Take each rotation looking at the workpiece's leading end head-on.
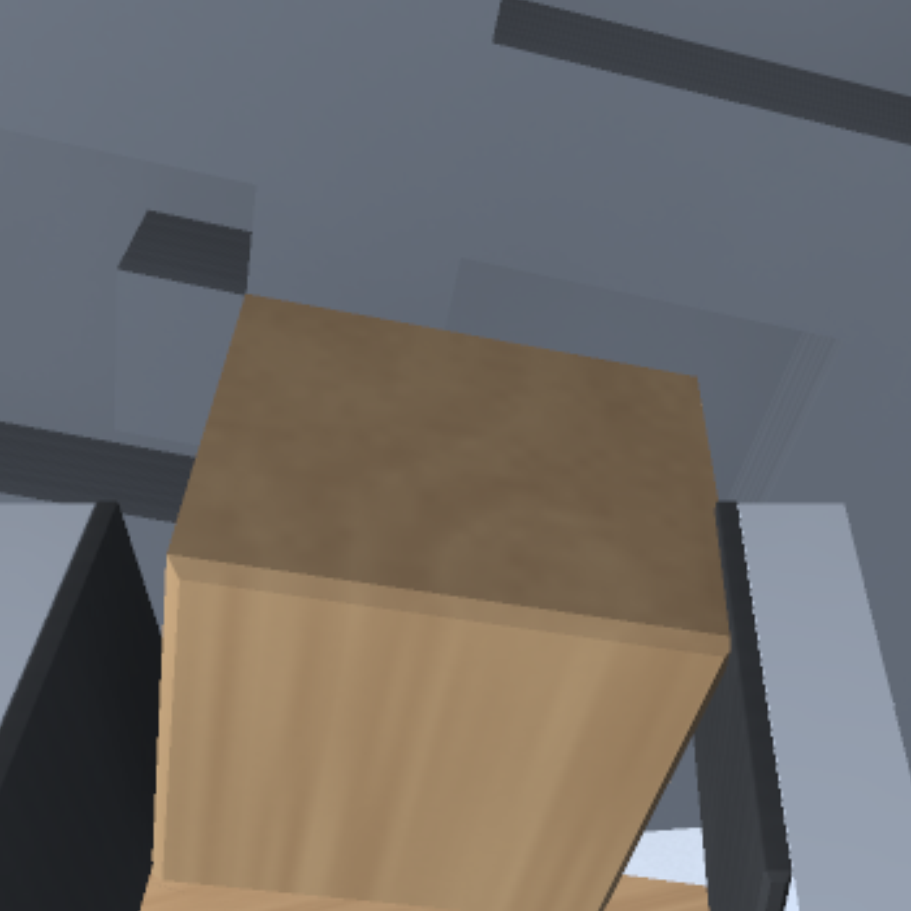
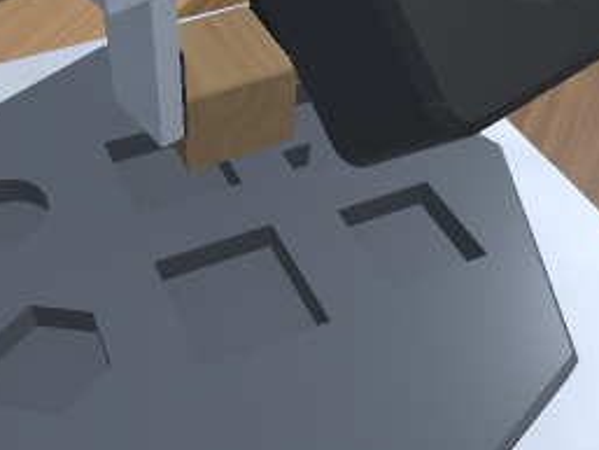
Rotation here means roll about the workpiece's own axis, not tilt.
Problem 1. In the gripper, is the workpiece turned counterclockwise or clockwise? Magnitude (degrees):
Counterclockwise, 14°
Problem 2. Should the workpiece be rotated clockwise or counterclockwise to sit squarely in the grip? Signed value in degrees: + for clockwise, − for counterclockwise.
14
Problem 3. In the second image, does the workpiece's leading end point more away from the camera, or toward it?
Away
